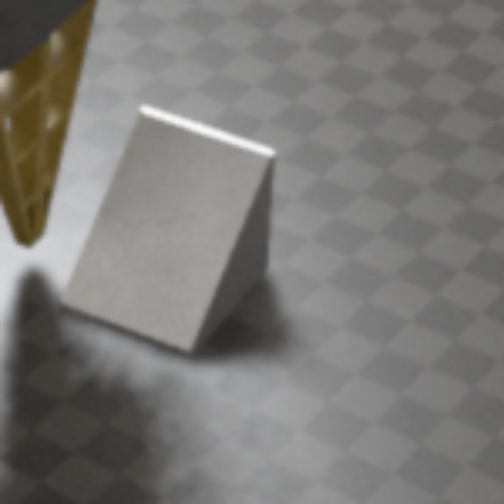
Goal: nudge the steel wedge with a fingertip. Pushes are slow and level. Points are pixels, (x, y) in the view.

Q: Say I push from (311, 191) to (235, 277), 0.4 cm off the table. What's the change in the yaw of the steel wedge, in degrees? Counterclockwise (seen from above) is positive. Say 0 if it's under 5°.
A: -46
